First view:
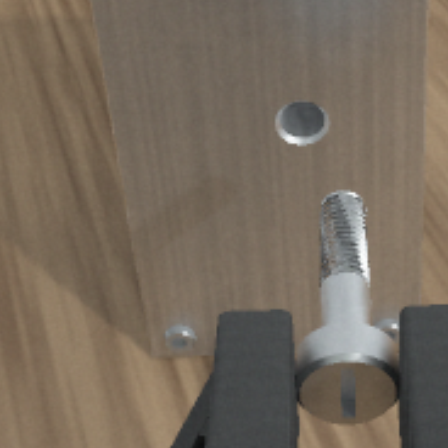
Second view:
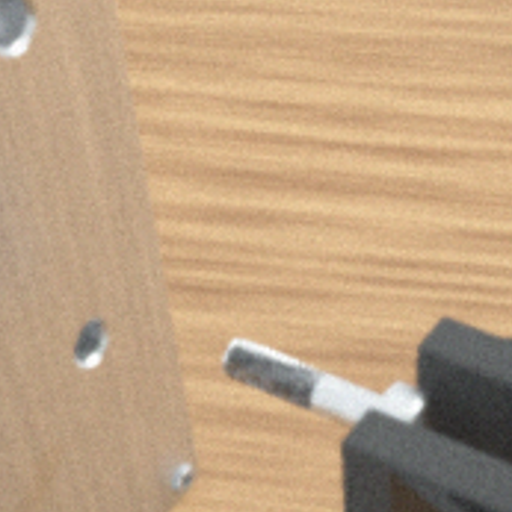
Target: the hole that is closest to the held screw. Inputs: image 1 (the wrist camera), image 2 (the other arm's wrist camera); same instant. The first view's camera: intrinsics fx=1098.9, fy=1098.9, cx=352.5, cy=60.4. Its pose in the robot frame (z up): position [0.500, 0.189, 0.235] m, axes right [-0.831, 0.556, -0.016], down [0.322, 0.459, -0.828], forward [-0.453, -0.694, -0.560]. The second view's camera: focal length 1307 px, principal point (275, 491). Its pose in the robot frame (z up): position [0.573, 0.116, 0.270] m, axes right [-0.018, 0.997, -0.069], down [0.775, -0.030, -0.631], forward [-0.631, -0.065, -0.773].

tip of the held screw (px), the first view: (343, 207)
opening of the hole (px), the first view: (302, 123)
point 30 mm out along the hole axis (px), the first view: (299, 270)
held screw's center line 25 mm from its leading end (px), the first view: (347, 360)
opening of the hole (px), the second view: (92, 342)
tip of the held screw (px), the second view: (233, 356)
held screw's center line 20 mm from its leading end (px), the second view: (356, 408)
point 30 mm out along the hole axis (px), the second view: (262, 417)
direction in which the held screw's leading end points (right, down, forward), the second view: [-0.83, -0.39, 0.39]
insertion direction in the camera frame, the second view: [-0.83, -0.39, 0.39]
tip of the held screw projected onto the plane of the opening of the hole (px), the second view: (112, 305)
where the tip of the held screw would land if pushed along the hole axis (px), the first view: (340, 106)

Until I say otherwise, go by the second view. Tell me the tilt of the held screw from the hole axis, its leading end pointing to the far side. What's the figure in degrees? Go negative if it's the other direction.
0.0

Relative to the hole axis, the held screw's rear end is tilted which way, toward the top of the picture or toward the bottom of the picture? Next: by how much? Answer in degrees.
0.0°

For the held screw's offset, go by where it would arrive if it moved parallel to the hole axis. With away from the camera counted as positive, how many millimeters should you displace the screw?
-1.1 mm

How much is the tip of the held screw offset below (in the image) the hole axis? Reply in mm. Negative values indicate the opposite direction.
-6.2

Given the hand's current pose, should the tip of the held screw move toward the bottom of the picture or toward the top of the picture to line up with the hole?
down

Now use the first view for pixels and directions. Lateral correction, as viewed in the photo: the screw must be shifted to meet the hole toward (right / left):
Left

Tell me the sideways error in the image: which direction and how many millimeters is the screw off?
Right, 5.5 mm
